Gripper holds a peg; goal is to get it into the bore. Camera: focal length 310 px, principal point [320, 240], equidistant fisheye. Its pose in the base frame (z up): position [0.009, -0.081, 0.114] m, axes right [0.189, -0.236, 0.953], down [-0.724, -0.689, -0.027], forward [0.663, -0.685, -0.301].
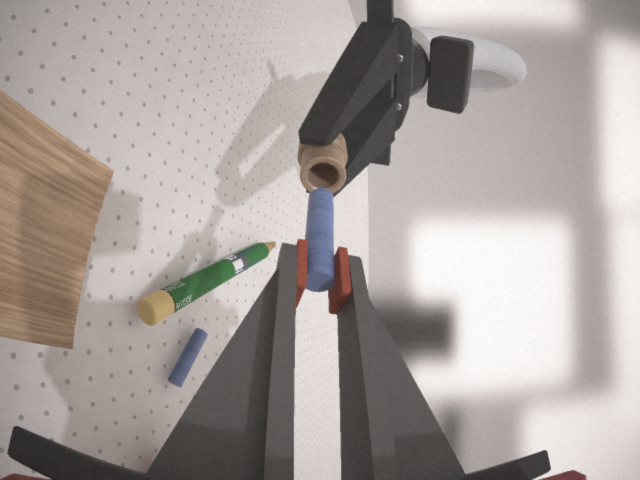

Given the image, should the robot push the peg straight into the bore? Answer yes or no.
No. Shift the peg 2.1 mm nearer to the camera. Then guide it straight in.
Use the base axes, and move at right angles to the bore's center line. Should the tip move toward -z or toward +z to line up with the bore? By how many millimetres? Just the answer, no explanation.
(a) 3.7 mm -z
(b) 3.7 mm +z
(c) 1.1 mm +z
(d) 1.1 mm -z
c
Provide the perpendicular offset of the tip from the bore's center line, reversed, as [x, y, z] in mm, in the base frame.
[0.2, 1.9, 1.1]
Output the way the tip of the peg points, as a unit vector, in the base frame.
[0.99, 0.00, -0.17]
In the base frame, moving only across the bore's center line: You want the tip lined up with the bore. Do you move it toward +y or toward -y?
+y
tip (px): [321, 198]
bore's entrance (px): [322, 177]
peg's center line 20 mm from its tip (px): [319, 243]
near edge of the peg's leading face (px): [320, 188]
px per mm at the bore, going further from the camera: 2.5
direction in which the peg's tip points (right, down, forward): [0.03, -0.71, 0.71]
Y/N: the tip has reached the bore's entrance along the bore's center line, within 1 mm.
no
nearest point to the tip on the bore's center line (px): [323, 193]
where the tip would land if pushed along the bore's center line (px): [320, 182]
